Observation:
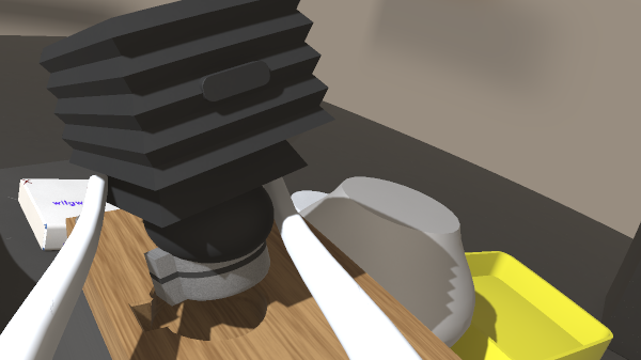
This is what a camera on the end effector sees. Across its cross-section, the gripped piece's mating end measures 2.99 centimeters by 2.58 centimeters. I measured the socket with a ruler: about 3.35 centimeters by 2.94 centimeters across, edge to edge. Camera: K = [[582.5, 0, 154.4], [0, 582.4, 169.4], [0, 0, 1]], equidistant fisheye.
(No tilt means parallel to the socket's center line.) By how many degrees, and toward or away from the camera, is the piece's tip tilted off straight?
10 degrees, toward the camera.
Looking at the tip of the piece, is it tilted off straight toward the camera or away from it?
Toward
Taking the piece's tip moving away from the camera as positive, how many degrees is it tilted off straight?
-10°
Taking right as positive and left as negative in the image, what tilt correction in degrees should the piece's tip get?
-17°
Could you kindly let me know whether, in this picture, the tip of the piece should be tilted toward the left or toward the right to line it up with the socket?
The tip should be tilted toward the left.
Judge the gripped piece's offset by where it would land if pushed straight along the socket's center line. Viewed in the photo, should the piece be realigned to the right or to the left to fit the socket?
Left
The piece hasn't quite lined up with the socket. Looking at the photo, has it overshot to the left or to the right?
It has overshot to the right.
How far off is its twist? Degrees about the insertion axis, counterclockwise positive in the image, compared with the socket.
+7
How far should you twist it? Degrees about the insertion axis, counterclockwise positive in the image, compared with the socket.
-7
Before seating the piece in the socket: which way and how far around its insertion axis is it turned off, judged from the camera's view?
counterclockwise 7°
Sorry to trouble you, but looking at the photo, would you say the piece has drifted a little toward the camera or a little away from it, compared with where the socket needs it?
away
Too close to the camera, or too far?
Too far.
